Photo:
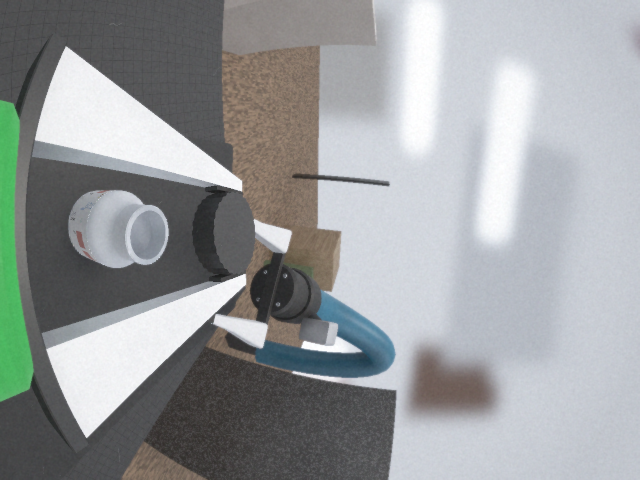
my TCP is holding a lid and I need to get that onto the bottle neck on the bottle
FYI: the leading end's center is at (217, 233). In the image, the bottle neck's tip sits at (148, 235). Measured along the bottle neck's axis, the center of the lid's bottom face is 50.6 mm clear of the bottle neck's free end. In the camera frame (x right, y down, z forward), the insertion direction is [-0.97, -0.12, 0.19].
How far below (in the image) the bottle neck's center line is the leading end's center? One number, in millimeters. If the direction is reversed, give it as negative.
-7.1

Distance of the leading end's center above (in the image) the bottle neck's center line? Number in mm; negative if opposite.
7.1

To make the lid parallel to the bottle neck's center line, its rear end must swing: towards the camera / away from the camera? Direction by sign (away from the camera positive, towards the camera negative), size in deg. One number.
1

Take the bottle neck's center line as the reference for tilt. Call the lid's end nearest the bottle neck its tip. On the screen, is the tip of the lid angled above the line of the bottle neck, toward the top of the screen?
No

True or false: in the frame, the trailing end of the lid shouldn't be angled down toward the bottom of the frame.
False

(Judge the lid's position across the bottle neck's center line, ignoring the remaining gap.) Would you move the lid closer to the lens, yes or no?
Yes

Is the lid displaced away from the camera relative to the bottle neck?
Yes
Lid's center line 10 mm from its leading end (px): (232, 233)
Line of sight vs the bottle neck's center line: 40°
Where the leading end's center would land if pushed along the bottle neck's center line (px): (157, 225)
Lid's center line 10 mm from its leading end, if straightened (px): (232, 235)
